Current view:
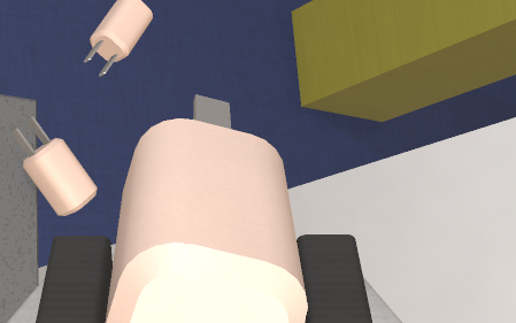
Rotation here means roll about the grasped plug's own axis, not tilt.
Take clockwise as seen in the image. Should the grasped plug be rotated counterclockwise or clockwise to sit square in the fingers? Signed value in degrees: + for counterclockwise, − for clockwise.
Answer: 17
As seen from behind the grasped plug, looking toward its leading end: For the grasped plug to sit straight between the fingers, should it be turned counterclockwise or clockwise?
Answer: Counterclockwise
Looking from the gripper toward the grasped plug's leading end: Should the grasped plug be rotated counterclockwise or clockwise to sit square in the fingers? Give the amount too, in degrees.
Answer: 17 degrees counterclockwise
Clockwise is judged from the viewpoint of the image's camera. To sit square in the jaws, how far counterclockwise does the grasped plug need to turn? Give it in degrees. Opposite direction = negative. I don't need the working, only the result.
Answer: 17
